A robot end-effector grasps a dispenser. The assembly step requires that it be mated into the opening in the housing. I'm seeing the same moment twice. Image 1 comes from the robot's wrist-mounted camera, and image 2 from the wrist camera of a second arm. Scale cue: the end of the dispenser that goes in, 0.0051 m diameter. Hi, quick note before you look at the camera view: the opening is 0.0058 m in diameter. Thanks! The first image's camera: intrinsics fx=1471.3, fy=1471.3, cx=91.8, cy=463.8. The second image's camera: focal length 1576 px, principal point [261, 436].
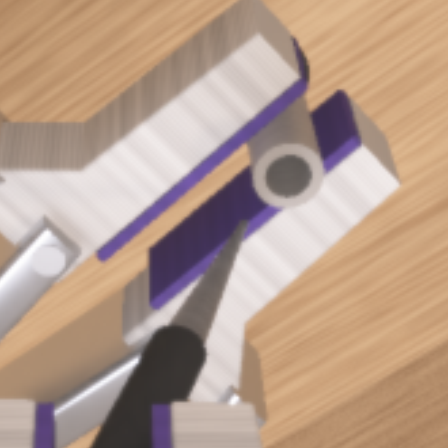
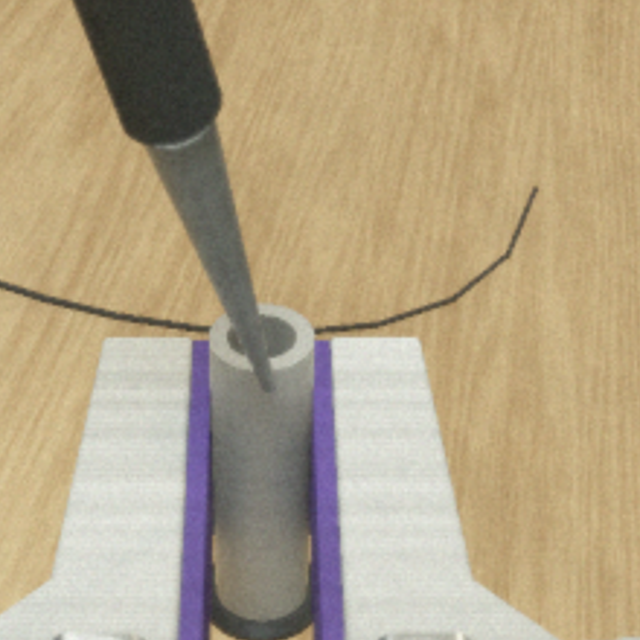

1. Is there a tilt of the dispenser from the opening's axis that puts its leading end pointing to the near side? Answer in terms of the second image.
no
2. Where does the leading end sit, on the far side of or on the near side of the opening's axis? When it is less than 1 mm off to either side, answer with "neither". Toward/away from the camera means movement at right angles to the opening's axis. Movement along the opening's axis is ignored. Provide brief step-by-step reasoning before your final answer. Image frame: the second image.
The second image: leading end at [269, 388], opening at [261, 336]
The first image: leading end at [244, 223], opening at [288, 176]
Let g be the gap along the axis, d the offset away from the second image's camera, and s the offset to the right in the second image
s ≈ 0.6 mm
In the second image it looks -4.0 mm out along the axis: 0.78 g + 0.63 d = -4.0
In the first image it looks -6.5 mm across the axis (right is positive): 0.87 d + 0.49 s = -6.5
Solving: g = 1.2 mm, d = -7.8 mm
So: near side
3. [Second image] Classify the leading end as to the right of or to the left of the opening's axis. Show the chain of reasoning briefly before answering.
Leading end at [269, 388], opening at [261, 336]
Gap along the axis ≈ 1.2 mm
Pushed straight in, it lands at [269, 399]
Its miss has a component of 7.9 px right
Scale that way ≈ 12.39 px/mm
Offset = 7.9 / 12.39 = 0.6 mm
So: right
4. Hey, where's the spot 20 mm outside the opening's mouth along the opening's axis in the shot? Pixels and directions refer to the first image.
[304, 255]
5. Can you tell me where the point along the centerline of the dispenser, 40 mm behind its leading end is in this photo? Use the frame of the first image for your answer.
[153, 396]
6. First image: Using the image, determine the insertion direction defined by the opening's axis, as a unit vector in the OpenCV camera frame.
[0.01, -0.60, 0.80]
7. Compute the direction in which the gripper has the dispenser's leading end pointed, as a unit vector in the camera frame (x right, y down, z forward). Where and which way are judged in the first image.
[0.32, -0.58, 0.75]
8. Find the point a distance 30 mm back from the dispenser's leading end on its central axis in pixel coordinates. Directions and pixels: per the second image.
[173, 115]
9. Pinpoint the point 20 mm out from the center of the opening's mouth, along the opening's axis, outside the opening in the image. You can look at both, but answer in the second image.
[261, 126]
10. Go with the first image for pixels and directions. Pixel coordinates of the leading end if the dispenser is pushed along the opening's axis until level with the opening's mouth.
[243, 219]
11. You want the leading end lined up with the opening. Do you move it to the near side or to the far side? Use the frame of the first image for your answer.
near side
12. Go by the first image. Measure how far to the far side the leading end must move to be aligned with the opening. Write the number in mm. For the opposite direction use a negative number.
-4.6
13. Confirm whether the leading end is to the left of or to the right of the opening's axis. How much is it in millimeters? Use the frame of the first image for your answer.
left, 6.4 mm
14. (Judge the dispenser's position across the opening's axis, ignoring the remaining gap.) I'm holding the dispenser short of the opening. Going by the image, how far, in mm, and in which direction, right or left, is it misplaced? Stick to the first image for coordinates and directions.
6.4 mm, left
